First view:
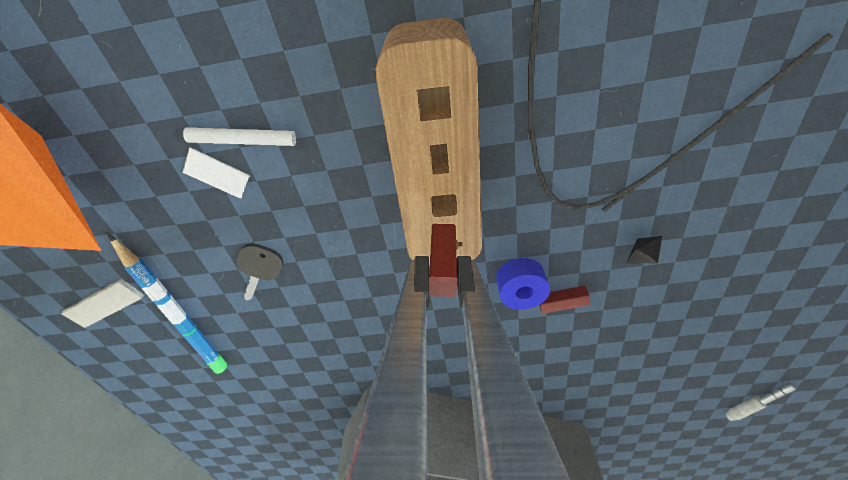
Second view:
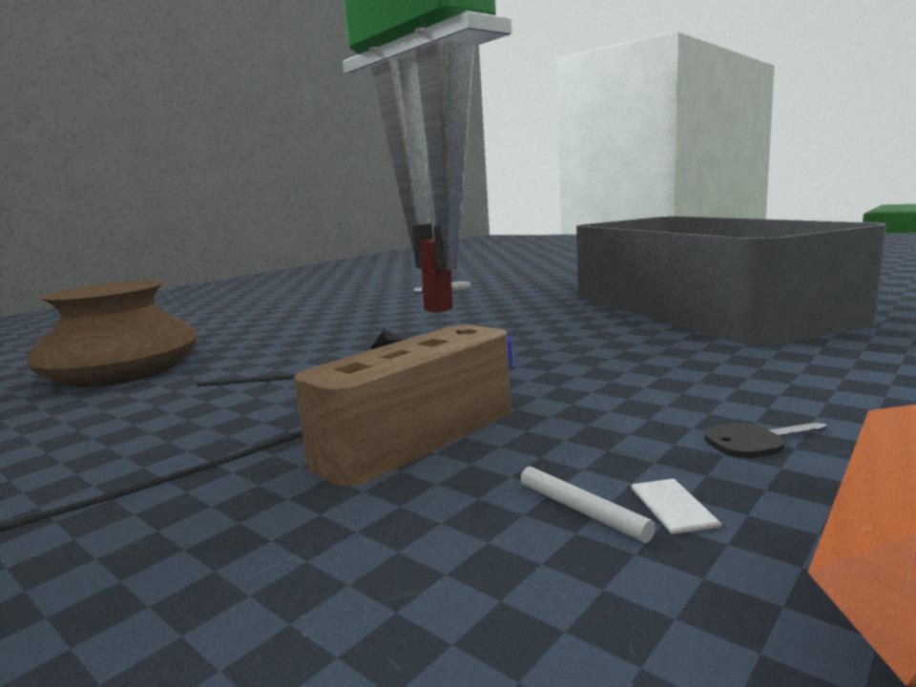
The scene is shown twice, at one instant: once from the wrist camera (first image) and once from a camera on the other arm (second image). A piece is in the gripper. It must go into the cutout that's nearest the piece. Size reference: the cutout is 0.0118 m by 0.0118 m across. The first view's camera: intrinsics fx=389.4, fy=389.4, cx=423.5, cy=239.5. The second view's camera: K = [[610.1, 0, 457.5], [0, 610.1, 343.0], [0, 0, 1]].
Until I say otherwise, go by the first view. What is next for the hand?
Swing the piece's tail end 3° to the right, pivoting on its leading end. Turn it 6° anticlockwise, as seen from its tail end. Move the piece 1.2 mm to the right and 4.2 mm toward the viewer. Then guide it straight in.

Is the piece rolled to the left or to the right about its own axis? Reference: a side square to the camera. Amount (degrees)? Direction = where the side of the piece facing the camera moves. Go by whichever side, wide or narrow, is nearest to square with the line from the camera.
Right, 1°
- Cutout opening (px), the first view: (444, 205)
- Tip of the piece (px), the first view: (443, 233)
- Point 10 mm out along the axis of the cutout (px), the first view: (445, 218)
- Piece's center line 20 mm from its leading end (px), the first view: (443, 264)
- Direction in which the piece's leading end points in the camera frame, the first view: [0.05, -0.63, 0.78]
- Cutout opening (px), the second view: (432, 342)
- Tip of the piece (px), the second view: (438, 309)
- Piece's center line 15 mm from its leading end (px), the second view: (436, 278)
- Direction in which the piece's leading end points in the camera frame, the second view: [0.03, 0.96, 0.28]
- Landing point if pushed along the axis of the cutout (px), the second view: (440, 340)
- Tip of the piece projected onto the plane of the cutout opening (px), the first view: (442, 213)

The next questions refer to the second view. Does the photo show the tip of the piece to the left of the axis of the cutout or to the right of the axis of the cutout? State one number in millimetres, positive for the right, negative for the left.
+3.9

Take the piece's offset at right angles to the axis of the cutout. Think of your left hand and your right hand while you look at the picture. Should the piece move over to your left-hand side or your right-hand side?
It should move over to the left-hand side.
